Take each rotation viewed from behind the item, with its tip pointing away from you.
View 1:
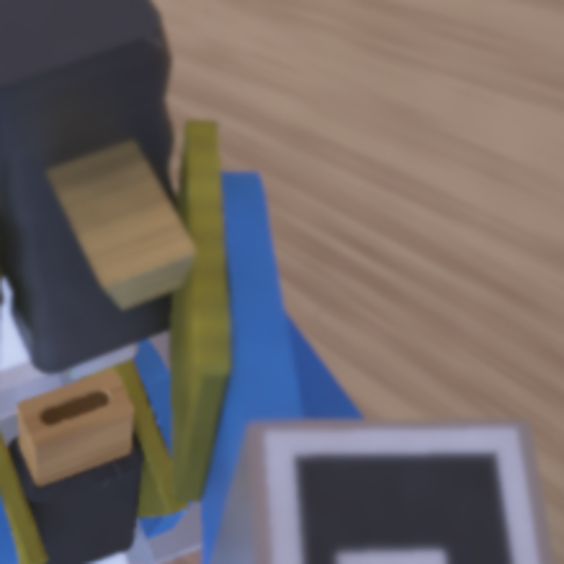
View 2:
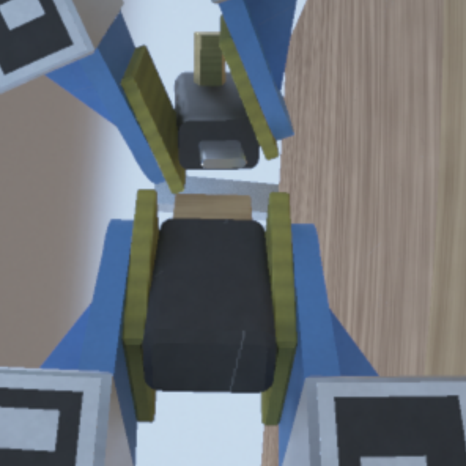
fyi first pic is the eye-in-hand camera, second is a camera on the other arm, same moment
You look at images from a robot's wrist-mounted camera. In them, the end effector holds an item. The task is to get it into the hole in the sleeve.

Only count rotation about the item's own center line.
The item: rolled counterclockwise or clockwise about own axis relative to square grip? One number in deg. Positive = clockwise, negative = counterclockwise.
-22

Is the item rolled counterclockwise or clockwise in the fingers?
counterclockwise
